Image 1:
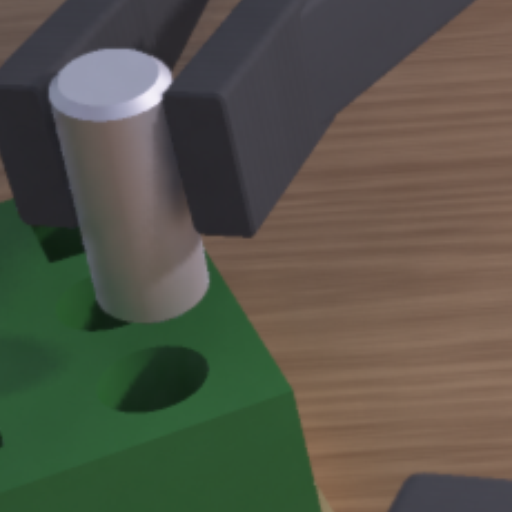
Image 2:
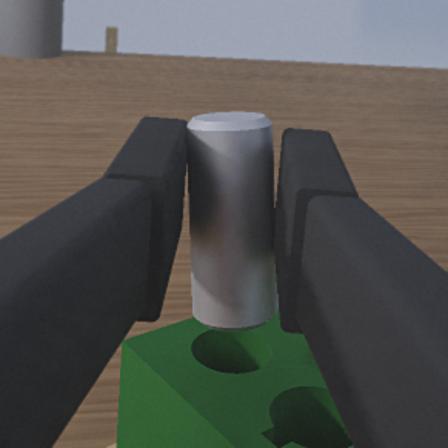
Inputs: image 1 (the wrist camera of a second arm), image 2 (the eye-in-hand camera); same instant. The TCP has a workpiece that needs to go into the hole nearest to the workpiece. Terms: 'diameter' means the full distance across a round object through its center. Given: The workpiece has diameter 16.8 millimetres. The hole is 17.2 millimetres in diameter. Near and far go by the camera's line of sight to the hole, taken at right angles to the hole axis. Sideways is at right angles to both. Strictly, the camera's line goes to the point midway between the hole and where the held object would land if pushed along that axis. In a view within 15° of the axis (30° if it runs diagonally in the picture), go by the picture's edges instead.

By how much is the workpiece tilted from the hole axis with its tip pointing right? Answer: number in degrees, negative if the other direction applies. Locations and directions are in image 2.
6.5
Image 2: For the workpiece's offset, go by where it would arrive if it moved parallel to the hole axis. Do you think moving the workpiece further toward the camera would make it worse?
Yes
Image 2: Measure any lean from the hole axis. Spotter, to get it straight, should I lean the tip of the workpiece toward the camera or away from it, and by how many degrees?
Away from the camera, 4.9°
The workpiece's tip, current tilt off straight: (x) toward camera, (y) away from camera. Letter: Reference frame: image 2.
x
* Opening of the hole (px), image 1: (152, 378)
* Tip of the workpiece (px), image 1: (154, 293)
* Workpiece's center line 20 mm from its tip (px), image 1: (132, 189)
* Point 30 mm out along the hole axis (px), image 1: (105, 213)
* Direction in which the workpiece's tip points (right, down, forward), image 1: [-0.01, 0.74, 0.68]
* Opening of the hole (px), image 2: (231, 349)
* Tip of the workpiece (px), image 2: (235, 316)
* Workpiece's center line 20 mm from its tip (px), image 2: (232, 217)
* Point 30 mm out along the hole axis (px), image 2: (243, 213)
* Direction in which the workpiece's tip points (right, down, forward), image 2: [0.03, 1.00, 0.08]
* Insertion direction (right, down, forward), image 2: [-0.08, 0.98, 0.17]
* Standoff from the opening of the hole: 11.2 mm
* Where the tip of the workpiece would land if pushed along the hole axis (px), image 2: (231, 368)
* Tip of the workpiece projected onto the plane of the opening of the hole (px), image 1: (170, 352)
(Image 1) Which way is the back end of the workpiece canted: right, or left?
It's canted right.
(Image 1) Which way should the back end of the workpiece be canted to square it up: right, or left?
It should be canted left.
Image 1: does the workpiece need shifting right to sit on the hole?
no
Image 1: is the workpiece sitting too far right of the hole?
yes
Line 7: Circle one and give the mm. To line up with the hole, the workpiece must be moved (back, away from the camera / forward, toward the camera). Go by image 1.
Forward, toward the camera, 5.7 mm
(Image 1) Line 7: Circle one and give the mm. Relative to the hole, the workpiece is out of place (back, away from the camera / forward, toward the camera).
Back, away from the camera, 5.7 mm
